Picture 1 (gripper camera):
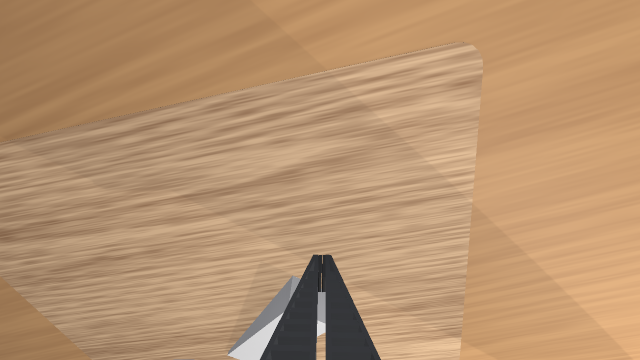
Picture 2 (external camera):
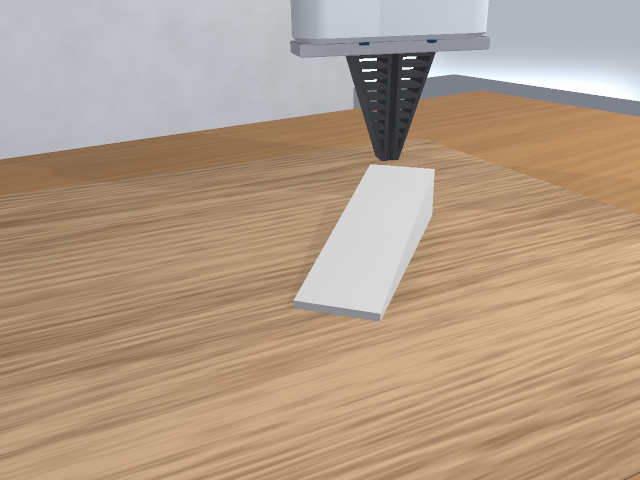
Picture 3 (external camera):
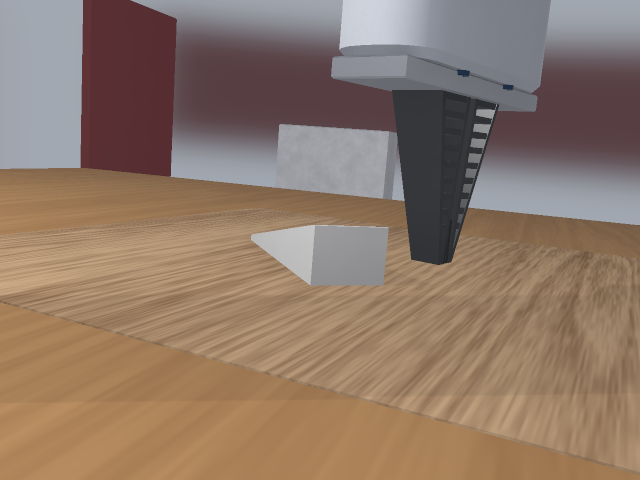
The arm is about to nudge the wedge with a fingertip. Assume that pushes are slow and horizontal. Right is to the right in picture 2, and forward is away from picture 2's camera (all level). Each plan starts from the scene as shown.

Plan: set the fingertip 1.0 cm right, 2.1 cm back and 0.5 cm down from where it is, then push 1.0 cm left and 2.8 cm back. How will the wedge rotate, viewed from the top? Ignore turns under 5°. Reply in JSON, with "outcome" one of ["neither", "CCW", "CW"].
{"outcome": "neither"}

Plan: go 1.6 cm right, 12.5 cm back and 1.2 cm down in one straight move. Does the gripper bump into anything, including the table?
Yes

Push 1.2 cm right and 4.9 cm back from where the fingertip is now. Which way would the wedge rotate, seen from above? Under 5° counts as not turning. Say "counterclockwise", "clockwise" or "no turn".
clockwise

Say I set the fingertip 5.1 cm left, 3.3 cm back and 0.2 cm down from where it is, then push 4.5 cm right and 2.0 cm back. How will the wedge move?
It slides, and turns clockwise by about 20° (seen from above).

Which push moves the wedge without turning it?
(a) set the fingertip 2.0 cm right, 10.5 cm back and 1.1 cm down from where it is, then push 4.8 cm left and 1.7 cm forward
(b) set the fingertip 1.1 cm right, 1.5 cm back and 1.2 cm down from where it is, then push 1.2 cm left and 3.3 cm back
(b)

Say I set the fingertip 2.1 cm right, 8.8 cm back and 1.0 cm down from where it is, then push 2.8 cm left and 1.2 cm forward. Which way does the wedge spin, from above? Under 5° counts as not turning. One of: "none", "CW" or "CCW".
none

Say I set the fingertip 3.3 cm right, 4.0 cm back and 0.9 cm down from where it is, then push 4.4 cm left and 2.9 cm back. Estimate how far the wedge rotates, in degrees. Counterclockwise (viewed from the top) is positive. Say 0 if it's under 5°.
27

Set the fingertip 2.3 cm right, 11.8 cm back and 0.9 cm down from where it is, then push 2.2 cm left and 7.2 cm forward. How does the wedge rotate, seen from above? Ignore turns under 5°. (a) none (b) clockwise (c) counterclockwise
c
